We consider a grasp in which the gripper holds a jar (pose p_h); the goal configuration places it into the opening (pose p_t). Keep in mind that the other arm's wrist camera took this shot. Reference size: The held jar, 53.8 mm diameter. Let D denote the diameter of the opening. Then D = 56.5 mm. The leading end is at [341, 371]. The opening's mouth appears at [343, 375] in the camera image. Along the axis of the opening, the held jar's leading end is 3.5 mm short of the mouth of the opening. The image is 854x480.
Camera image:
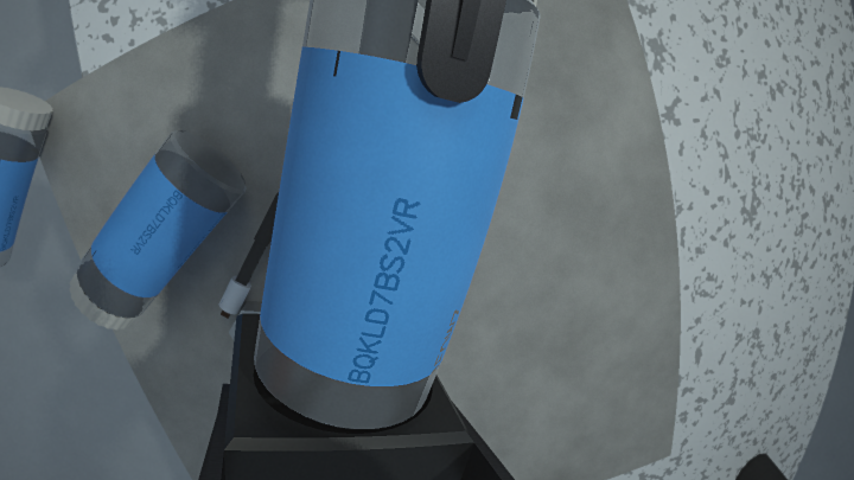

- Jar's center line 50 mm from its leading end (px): [381, 215]
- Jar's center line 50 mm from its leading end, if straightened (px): [358, 209]
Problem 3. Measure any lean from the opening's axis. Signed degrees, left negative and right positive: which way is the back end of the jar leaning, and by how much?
+7°
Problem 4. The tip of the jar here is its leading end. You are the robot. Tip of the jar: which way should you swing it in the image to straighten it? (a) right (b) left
a
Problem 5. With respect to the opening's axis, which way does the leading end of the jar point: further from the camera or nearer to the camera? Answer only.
Further
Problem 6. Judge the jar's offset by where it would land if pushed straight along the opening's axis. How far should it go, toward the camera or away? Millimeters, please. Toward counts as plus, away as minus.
-3.5 mm
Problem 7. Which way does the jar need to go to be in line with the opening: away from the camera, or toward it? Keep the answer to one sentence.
It needs to go away from the camera.
